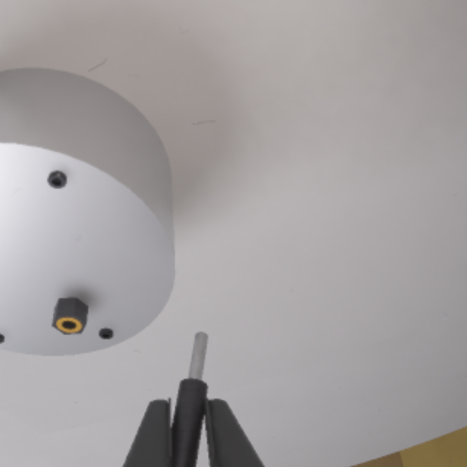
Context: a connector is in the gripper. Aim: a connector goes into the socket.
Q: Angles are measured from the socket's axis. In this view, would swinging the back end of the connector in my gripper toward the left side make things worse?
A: Yes
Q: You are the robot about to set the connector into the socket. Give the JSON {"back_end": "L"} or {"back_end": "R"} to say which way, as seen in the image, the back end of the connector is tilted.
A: {"back_end": "L"}
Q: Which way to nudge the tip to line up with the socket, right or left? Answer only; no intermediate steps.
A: left
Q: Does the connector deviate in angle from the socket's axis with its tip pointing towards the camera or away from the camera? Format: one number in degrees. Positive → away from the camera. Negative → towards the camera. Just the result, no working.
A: -1
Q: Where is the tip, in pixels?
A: (201, 334)
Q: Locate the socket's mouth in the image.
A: (69, 325)
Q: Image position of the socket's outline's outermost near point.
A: (68, 320)
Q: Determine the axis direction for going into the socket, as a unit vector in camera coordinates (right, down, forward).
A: [-0.01, -0.65, 0.76]
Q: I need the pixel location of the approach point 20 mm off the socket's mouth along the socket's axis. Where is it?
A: (62, 381)
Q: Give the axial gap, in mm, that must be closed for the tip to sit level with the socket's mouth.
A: 2.9 mm
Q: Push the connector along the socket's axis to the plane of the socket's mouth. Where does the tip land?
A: (201, 326)
